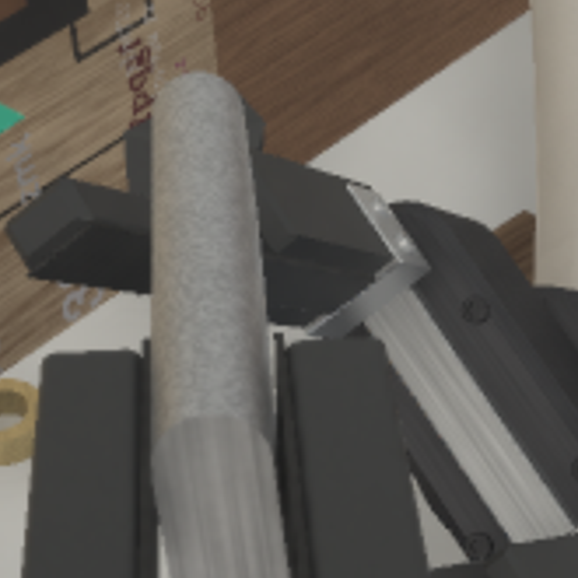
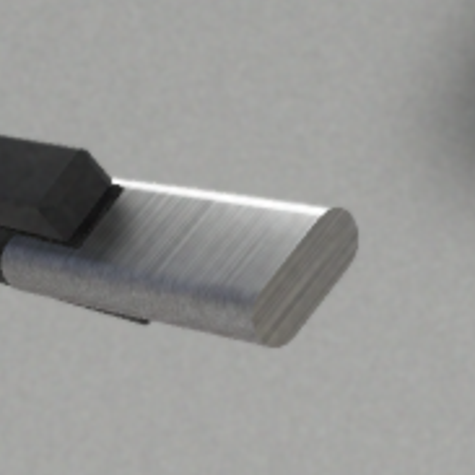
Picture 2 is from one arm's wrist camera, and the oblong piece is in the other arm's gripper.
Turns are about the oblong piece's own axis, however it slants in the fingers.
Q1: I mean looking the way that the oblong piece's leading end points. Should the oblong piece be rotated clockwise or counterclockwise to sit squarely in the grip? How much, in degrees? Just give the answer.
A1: 5 deg clockwise
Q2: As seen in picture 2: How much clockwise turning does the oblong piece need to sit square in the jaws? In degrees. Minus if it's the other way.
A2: -5
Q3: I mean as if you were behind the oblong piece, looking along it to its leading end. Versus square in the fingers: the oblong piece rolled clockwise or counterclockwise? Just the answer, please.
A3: Counterclockwise
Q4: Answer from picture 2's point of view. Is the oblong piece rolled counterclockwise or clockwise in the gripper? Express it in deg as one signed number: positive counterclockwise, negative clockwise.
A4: -5
